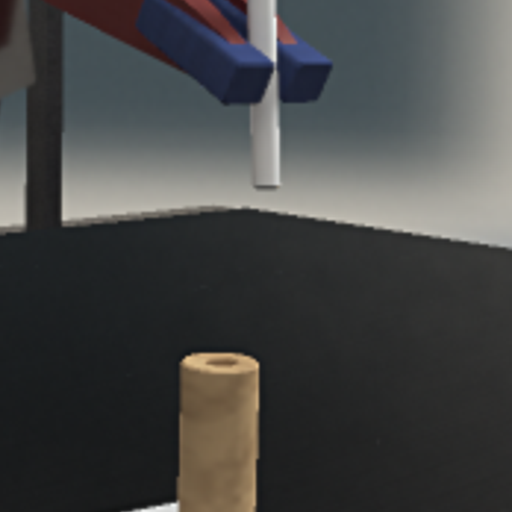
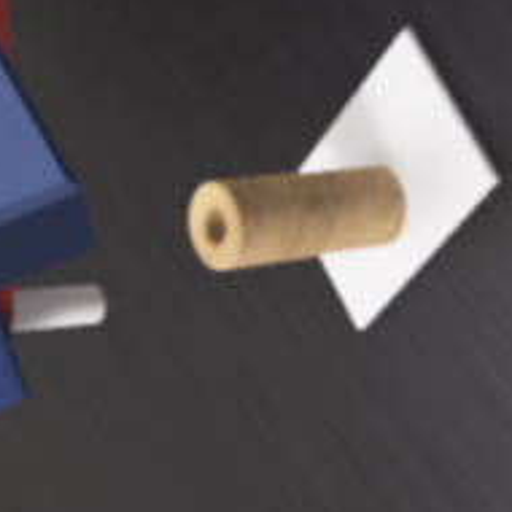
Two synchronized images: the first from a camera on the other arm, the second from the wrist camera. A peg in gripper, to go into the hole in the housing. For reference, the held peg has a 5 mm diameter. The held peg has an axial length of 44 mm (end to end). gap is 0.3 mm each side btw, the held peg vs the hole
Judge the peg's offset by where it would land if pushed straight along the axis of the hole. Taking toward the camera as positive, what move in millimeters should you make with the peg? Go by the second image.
-12.3 mm

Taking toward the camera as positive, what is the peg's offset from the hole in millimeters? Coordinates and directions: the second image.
12.3 mm

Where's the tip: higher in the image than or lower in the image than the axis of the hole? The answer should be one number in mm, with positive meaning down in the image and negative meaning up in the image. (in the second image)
8.6

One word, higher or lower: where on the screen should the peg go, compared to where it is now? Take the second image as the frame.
higher

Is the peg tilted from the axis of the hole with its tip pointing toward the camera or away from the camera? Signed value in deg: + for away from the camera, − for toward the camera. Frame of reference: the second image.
4.6

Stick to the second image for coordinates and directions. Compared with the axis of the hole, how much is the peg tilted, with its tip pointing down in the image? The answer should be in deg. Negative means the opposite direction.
2.8
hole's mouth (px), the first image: (220, 361)
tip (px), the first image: (266, 189)
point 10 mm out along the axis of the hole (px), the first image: (222, 304)
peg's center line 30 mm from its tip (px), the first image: (261, 20)
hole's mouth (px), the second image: (213, 225)
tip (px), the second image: (98, 303)
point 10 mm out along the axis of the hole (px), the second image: (157, 232)
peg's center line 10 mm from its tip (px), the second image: (33, 309)
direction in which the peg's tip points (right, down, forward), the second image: [0.73, -0.10, 0.68]
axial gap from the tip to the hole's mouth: 28.5 mm
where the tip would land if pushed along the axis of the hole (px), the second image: (269, 276)
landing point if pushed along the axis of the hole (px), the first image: (261, 345)

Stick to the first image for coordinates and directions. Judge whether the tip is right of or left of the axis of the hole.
right

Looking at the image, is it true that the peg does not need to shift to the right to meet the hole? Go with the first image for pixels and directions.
Yes

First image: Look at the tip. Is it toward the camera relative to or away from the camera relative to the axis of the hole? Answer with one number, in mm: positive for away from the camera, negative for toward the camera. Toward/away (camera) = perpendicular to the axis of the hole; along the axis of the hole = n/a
13.2

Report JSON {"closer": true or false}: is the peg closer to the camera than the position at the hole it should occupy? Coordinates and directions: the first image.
{"closer": false}
